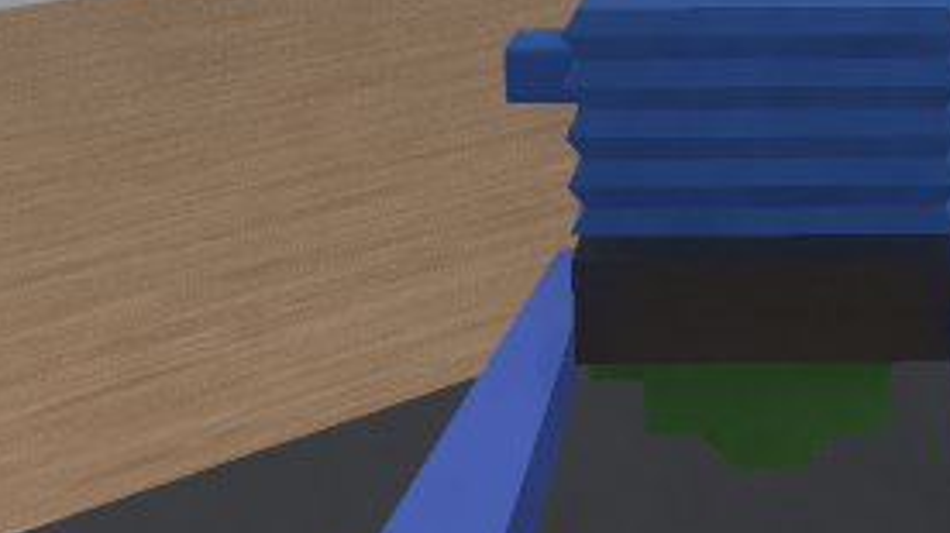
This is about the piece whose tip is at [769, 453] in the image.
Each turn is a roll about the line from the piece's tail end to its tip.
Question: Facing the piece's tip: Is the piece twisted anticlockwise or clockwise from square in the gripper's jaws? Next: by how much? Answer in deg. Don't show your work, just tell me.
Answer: 0 degrees
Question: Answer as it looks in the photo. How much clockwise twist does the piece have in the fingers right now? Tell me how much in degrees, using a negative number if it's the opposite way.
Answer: 0
